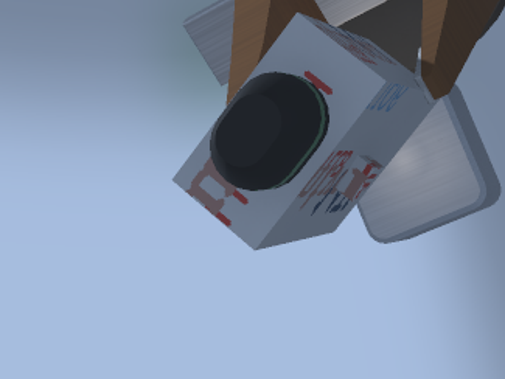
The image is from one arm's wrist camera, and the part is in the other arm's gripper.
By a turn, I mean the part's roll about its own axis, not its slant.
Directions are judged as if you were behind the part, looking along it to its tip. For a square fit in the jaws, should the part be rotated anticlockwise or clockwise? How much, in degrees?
27° anticlockwise

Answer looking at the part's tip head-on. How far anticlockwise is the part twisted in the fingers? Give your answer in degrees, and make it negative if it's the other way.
27

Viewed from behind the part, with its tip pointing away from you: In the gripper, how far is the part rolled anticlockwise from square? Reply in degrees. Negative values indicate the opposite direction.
-27

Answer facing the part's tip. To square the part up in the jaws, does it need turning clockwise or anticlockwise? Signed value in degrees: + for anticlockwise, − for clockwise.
-27
